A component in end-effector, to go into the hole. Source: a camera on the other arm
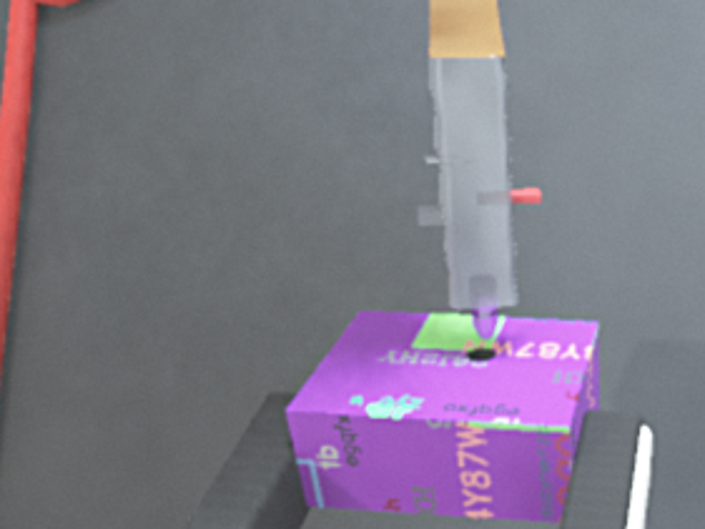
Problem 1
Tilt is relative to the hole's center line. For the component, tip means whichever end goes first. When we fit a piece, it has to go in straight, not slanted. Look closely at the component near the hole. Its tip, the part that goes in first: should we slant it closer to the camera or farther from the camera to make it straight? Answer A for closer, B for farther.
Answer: B

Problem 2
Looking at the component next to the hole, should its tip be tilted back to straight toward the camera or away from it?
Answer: Its tip should be tilted back away from the camera.

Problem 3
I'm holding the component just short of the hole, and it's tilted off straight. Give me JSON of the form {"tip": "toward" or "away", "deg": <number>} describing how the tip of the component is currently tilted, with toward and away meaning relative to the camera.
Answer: {"tip": "toward", "deg": 4}

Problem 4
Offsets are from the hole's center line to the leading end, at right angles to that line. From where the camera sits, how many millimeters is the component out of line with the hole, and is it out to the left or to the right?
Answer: 1.0 mm, to the right

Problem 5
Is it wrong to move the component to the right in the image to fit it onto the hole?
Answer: Yes
